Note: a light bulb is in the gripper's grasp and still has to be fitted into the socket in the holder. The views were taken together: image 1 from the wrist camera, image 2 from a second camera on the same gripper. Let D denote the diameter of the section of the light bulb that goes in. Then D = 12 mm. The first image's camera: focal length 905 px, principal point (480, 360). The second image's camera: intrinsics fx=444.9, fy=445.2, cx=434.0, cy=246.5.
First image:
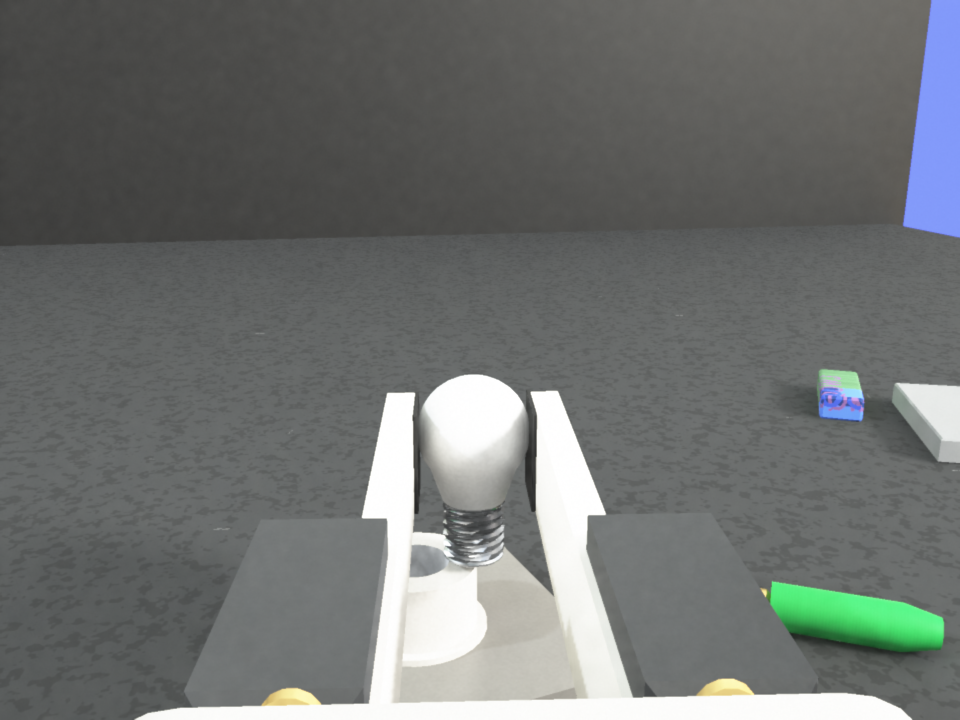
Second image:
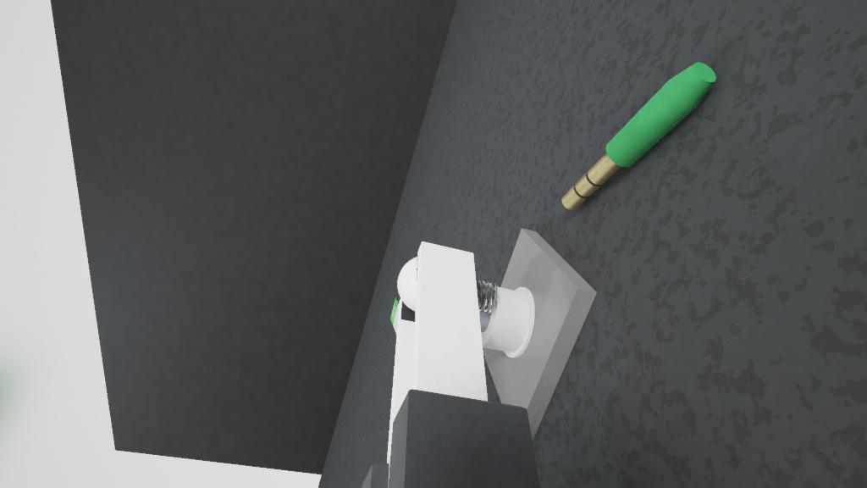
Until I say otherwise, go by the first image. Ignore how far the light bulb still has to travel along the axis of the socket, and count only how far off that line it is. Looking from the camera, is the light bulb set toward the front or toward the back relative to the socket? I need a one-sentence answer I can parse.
It is set toward the front.

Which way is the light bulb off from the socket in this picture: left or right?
right
